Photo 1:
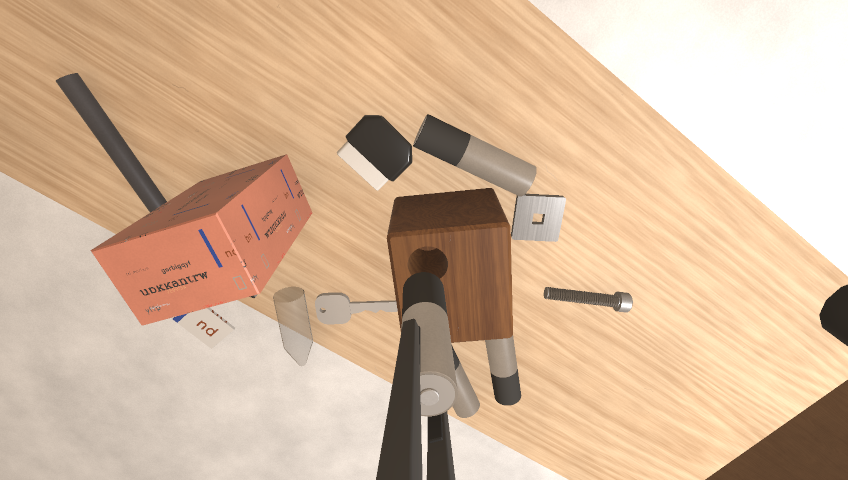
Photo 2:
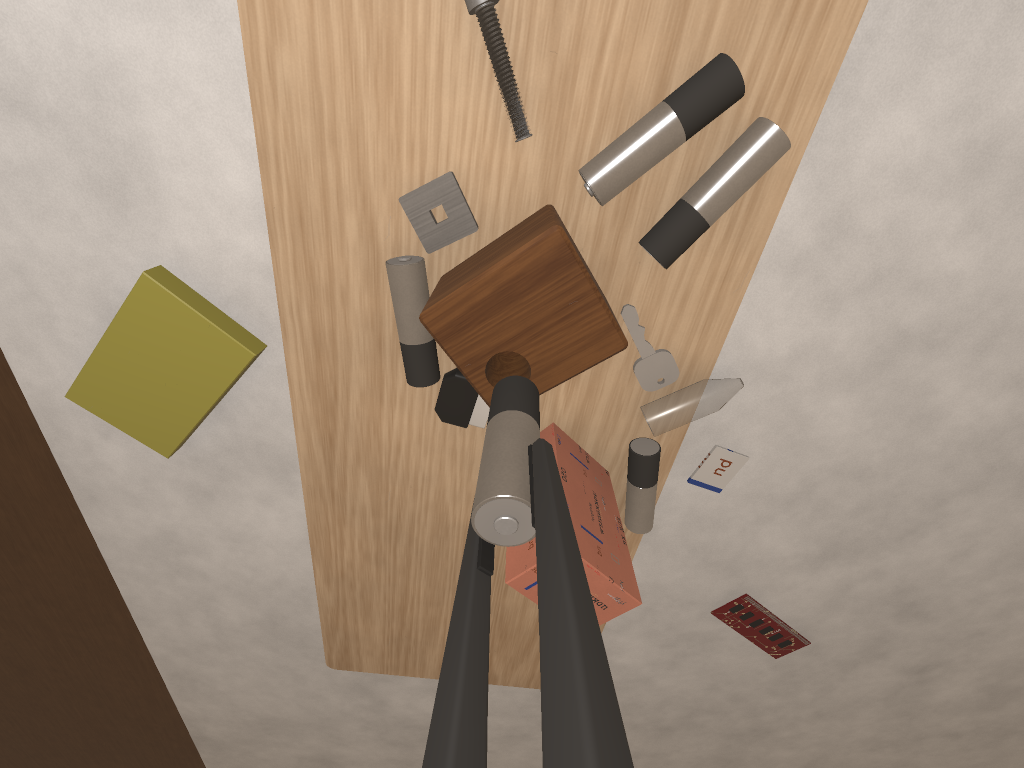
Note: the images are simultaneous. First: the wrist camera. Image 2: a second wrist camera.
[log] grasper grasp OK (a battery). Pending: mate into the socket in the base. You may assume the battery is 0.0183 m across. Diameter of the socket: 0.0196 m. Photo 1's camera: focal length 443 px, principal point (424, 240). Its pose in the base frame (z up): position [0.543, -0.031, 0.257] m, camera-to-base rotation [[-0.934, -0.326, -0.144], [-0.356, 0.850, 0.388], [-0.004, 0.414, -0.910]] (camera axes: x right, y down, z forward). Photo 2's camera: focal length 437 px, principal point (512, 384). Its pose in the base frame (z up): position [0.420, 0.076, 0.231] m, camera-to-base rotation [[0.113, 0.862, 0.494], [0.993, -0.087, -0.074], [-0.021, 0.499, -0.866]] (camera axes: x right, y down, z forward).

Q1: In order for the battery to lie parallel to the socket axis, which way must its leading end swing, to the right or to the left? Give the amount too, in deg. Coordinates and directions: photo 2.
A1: left, 1°

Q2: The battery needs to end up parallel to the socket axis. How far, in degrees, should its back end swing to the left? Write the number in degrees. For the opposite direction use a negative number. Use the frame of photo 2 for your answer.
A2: -1

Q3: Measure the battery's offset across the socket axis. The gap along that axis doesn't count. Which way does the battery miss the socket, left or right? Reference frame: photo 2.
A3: right

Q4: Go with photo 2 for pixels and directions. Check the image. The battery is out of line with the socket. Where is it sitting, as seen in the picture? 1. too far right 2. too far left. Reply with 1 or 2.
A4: 1

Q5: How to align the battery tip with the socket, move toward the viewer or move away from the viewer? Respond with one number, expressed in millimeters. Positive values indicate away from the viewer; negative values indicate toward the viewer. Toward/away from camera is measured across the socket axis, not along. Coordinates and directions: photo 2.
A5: -0.4
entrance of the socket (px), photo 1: (427, 264)
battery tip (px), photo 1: (423, 289)
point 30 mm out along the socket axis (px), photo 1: (428, 297)
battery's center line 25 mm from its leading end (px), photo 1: (425, 321)
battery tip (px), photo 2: (515, 395)
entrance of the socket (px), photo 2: (508, 372)
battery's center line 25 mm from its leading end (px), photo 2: (513, 433)
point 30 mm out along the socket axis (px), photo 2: (505, 411)
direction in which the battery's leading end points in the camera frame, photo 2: [0.05, -0.48, 0.88]
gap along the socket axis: 18.6 mm
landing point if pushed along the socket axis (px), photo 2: (516, 373)
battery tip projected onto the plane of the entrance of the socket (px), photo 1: (423, 270)

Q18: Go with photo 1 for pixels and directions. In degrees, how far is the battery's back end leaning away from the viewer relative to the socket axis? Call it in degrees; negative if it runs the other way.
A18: -1

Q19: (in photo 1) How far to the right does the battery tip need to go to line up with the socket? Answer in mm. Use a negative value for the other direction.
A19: 2.1
